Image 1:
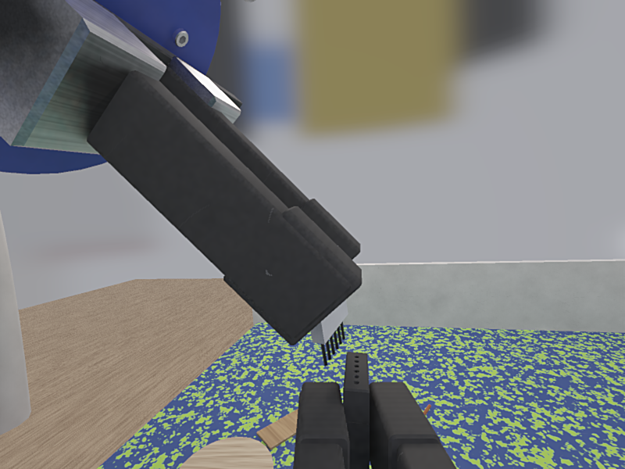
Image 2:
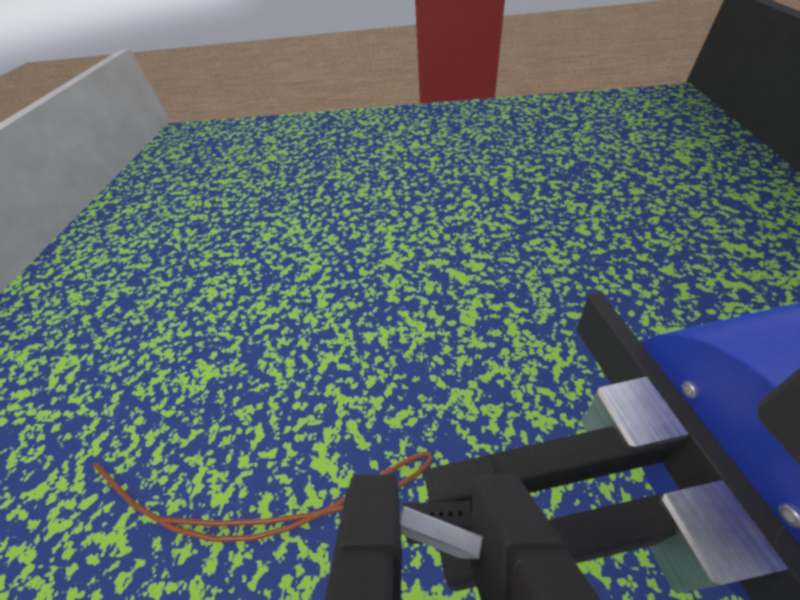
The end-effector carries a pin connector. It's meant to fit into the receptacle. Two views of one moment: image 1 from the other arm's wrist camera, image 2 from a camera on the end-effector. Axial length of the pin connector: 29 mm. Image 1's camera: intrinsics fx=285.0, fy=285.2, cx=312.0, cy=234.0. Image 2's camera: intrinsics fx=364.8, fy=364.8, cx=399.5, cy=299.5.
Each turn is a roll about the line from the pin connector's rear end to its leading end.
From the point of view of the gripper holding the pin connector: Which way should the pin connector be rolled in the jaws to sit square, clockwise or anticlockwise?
Anticlockwise

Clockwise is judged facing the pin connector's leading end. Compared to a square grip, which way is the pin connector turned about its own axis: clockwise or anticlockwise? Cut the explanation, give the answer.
Anticlockwise
